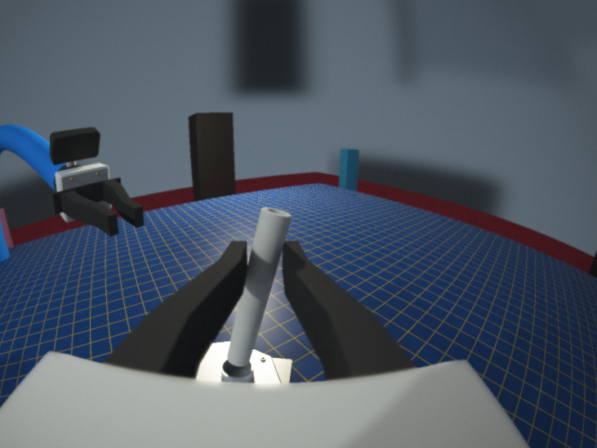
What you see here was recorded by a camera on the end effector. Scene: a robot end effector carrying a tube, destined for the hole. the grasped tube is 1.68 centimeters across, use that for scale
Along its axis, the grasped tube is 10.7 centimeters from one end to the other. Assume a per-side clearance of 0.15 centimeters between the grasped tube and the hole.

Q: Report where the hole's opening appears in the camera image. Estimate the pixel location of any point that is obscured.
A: (236, 366)

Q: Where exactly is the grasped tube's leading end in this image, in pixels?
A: (238, 358)

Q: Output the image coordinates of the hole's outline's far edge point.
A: (235, 357)

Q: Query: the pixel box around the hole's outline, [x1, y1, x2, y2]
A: [223, 357, 250, 376]

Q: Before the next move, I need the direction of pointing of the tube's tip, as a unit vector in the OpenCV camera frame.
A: [-0.24, 0.92, 0.31]

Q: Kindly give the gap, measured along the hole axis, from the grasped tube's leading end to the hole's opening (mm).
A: 4.8 mm

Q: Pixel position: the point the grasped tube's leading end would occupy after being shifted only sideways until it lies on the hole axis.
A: (236, 361)

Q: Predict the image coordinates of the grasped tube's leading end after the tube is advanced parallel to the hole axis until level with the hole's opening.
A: (239, 362)

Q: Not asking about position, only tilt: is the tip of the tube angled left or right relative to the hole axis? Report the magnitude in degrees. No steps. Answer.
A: left, 14°

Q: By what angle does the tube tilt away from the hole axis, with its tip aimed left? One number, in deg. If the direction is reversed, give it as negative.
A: 14

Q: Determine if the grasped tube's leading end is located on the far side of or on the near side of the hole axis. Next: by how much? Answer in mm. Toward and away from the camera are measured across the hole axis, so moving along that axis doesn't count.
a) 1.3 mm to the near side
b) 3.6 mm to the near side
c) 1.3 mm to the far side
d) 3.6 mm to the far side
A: d

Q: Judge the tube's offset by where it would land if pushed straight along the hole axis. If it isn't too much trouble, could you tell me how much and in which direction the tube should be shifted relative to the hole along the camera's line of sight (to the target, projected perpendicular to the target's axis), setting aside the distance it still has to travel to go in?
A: 3.6 mm toward the camera

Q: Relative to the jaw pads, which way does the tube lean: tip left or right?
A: left
